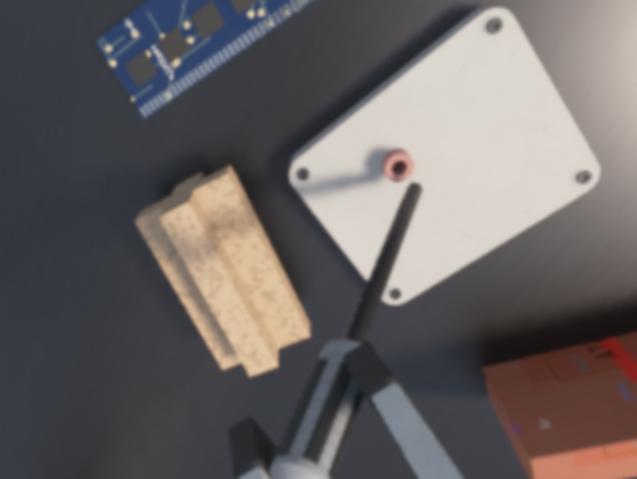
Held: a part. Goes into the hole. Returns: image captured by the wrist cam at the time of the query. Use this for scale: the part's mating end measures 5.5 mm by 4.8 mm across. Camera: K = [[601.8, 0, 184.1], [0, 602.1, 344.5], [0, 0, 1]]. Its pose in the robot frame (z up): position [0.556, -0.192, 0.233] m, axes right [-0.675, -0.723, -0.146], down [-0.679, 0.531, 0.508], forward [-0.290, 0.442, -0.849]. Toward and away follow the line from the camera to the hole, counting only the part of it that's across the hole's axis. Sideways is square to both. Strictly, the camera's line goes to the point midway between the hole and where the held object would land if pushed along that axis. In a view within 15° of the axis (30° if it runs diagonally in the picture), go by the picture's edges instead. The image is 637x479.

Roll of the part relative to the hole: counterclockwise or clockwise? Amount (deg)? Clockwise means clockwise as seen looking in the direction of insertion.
Unclear from this view: somewhere between 8 degrees clockwise and 23 degrees counterclockwise. I'd look again from closer, or from another side.
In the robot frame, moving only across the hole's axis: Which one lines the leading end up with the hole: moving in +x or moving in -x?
+x
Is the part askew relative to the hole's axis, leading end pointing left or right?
Right
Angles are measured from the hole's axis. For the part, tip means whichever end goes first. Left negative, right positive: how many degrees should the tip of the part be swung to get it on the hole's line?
-24°
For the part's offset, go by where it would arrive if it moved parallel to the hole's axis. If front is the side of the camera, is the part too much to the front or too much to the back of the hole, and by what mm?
Too much to the back, 7.2 mm.
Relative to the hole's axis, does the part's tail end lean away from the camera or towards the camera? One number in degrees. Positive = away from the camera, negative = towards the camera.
1
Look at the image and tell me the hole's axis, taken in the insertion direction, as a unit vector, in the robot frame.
[0.00, 0.00, -1.00]
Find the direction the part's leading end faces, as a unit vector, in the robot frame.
[-0.01, -0.41, -0.91]
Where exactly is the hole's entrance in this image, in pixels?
[399, 168]
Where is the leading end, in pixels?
[414, 188]
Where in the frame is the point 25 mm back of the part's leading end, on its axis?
[398, 229]
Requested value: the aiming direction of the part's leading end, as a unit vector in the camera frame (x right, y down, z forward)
[0.43, -0.67, 0.60]
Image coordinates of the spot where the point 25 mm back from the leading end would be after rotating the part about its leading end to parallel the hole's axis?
[429, 211]
